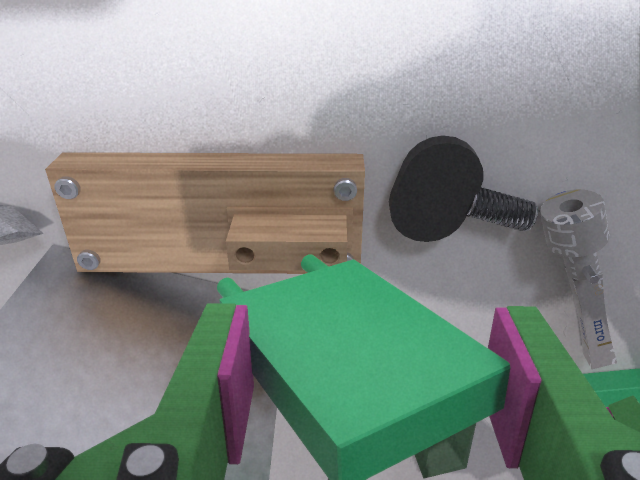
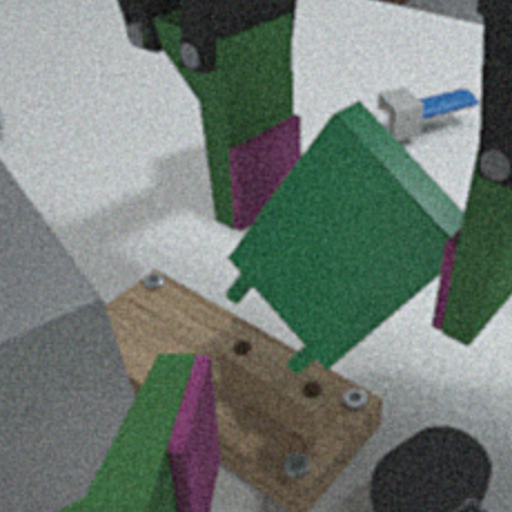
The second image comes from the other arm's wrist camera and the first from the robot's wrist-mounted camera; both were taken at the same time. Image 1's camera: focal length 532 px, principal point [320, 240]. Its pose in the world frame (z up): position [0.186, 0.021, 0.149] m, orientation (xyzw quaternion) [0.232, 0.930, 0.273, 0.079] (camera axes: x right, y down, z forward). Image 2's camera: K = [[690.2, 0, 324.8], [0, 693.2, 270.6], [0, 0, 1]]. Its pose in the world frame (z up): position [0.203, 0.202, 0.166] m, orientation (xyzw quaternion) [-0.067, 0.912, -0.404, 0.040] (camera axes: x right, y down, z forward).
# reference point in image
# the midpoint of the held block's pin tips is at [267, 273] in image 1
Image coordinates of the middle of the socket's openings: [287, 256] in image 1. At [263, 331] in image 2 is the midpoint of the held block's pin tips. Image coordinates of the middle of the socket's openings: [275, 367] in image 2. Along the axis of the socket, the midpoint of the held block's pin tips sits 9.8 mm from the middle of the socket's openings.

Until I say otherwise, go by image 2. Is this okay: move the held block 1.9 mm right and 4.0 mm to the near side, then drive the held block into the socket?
No. Tilt the held block's back end 28 degrees left and 16 degrees to the far side, pivoting on its leading end. Then make that move, and push it straight in.
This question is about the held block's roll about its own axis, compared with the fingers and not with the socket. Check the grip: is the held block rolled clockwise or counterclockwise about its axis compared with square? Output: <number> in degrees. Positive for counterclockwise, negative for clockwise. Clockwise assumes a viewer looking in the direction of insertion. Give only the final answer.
3
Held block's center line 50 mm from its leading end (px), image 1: [379, 376]
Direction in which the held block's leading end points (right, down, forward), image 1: [-0.49, -0.33, 0.81]
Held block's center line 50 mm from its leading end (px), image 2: [368, 219]
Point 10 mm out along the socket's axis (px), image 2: [272, 341]
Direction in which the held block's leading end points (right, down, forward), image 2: [-0.49, 0.51, 0.71]
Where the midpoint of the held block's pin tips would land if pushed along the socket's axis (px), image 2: [266, 357]
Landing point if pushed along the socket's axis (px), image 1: [271, 251]
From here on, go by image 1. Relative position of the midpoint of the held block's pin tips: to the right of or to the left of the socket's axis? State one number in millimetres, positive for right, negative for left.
-4.4
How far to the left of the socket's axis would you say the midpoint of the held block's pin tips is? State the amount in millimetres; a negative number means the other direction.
4.4
